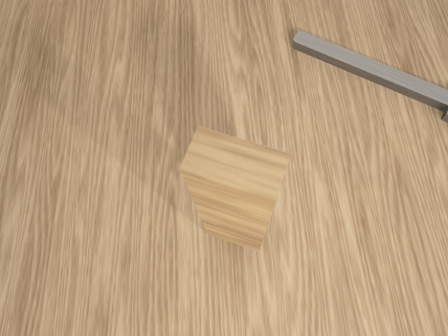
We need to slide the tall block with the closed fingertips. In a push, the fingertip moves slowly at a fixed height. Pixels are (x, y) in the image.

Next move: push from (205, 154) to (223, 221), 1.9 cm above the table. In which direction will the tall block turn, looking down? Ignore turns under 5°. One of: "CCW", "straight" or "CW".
CCW
